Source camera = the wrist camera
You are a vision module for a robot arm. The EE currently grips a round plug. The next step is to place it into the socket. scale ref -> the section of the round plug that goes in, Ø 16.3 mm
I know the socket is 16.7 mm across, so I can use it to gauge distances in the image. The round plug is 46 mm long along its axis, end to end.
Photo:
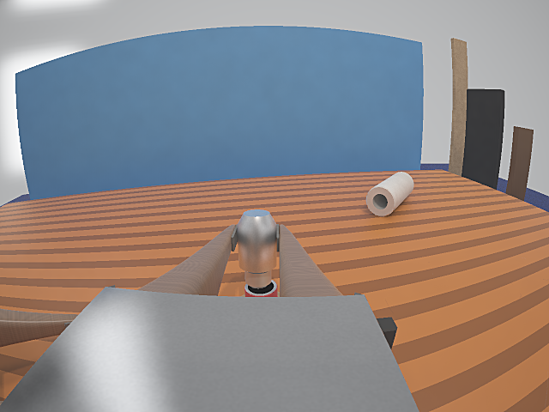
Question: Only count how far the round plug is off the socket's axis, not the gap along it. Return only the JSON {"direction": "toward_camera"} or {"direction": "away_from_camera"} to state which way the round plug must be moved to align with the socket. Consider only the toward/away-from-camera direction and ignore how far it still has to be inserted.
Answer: {"direction": "away_from_camera"}
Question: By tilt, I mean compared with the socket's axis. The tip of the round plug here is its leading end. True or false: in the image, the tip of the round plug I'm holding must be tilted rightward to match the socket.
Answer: True
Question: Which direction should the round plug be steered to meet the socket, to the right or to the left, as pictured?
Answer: It should be steered to the right.
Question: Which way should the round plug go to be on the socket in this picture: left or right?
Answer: right
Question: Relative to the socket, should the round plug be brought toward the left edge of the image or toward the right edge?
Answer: It should be brought toward the right edge.
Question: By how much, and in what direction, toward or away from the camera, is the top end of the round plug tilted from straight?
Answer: 3.6° away from the camera
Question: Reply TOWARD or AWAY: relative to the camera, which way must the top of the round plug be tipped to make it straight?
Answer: TOWARD
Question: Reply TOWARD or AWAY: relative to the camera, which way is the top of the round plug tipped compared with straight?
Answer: AWAY
